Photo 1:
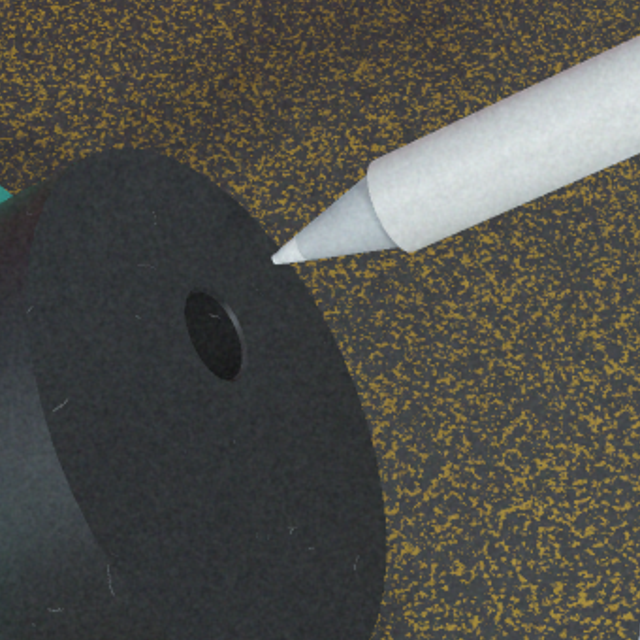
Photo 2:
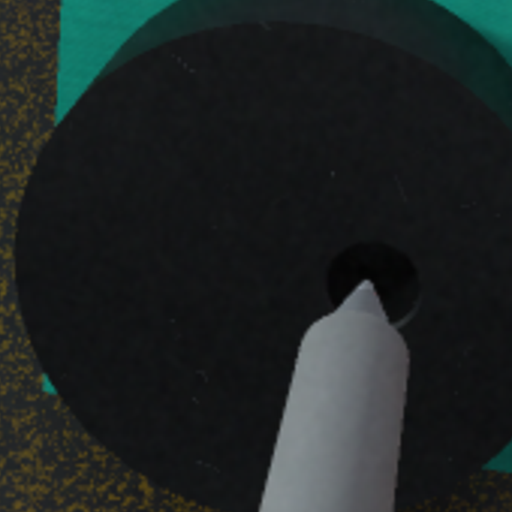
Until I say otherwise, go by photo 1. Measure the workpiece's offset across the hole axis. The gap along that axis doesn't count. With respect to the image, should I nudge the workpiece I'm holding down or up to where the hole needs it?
down

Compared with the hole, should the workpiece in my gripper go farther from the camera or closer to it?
It should go farther from the camera.
